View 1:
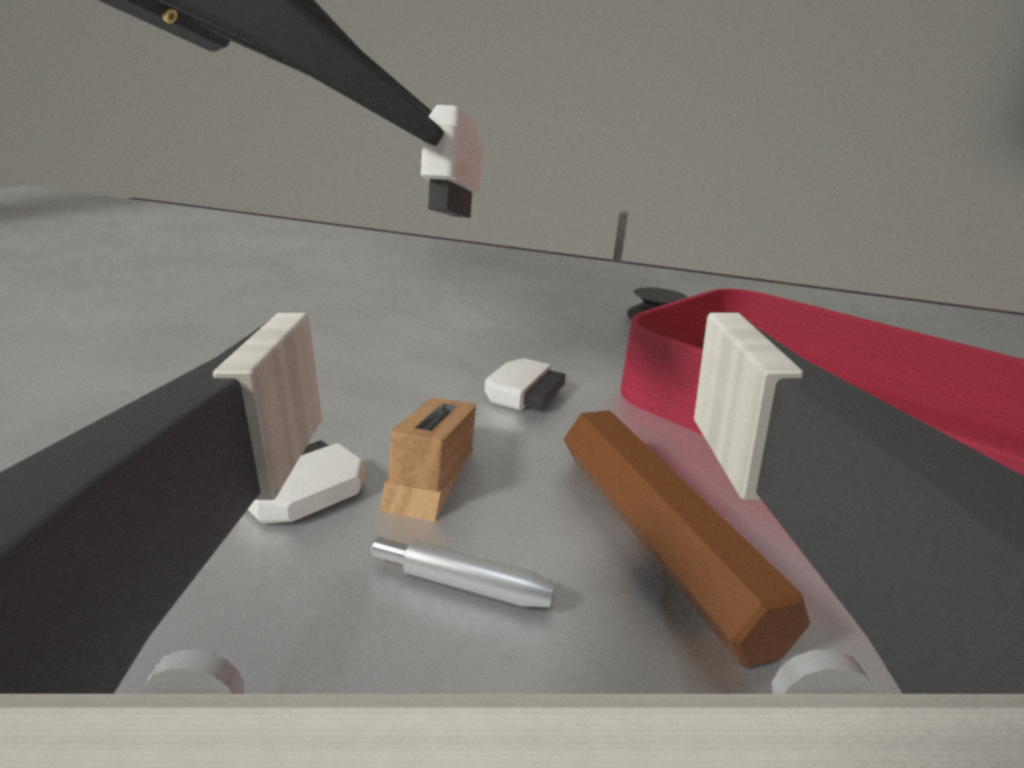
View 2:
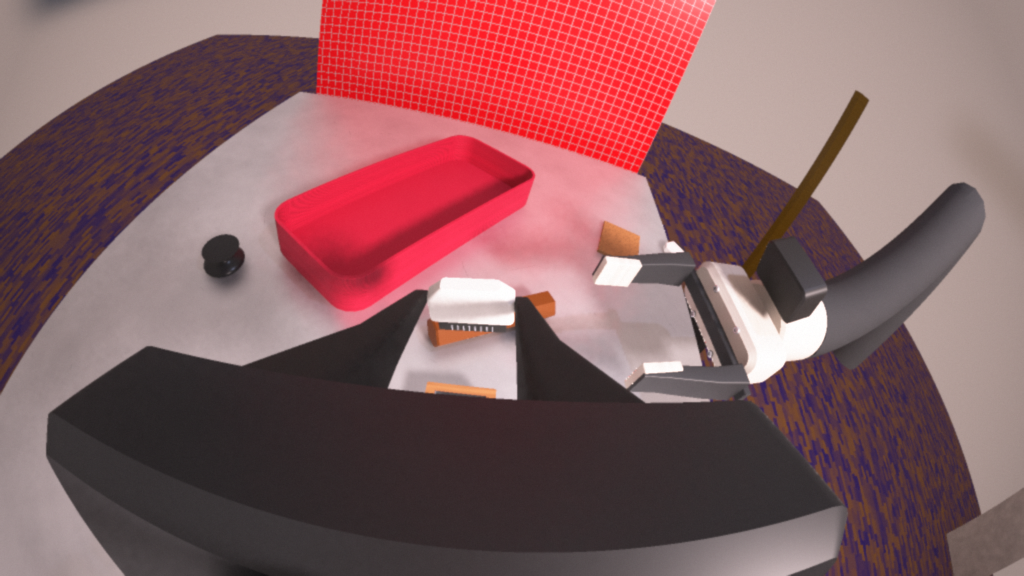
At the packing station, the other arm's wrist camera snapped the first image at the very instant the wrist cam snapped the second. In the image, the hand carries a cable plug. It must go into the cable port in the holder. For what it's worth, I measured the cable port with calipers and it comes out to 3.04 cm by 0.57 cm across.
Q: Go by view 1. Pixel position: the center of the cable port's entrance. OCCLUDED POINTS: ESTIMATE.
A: (437, 416)

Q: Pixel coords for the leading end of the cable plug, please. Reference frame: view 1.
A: (450, 214)

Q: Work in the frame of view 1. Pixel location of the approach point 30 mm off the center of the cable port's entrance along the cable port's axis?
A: (444, 328)

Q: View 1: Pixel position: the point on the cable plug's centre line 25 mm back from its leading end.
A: (456, 125)

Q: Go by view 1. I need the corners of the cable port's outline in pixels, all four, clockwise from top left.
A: (414, 428), (442, 403), (457, 405), (431, 431)

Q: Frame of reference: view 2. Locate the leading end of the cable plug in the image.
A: (473, 326)

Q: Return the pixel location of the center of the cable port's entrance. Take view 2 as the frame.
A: (459, 397)

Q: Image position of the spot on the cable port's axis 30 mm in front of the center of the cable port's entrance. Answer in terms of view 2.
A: (458, 370)

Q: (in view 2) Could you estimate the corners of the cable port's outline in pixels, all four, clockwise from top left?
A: (435, 390), (486, 396), (485, 404), (433, 398)

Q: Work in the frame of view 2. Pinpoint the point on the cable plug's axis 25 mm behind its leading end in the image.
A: (470, 289)

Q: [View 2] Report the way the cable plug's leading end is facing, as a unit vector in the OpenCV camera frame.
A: [-0.03, 0.68, 0.73]

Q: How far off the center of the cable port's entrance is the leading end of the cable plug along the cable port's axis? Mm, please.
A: 65.9 mm

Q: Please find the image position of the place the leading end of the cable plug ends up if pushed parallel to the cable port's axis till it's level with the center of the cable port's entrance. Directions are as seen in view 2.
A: (472, 397)

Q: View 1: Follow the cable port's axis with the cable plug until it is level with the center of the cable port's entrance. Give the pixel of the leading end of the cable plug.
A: (433, 423)

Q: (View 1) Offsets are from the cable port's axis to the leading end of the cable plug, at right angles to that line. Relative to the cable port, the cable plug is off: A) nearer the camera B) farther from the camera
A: A

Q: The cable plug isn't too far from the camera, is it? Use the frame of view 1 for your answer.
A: No, it isn't.

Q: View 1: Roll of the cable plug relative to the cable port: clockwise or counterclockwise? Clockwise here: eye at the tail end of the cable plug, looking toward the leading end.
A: Counterclockwise

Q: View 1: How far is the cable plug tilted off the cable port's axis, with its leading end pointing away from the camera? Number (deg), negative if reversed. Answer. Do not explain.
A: -3

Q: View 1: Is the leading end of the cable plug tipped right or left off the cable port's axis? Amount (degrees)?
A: Right, 1°
